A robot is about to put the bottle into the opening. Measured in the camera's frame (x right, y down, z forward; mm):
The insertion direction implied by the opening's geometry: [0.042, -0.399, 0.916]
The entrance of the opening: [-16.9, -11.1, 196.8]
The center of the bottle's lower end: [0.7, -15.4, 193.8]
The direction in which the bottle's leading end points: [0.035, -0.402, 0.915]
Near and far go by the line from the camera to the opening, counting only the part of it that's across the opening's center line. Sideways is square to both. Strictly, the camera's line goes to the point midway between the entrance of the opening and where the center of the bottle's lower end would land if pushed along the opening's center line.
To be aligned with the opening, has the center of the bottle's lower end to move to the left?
yes

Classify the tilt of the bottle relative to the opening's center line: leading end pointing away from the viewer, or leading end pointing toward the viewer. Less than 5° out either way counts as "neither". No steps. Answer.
neither

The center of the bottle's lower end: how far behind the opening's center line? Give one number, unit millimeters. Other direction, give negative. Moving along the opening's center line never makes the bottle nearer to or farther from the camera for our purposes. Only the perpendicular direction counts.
-9.1
